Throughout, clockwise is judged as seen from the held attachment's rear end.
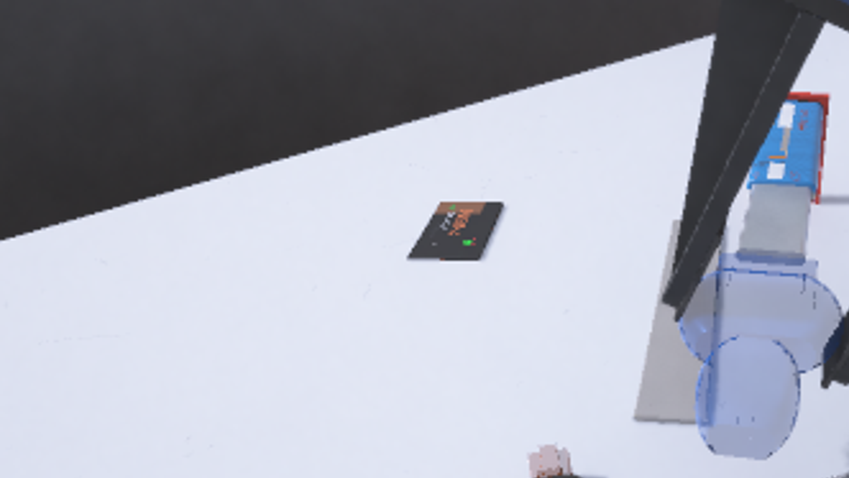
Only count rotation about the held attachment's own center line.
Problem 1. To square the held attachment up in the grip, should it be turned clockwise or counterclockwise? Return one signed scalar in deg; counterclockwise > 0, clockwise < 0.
-23
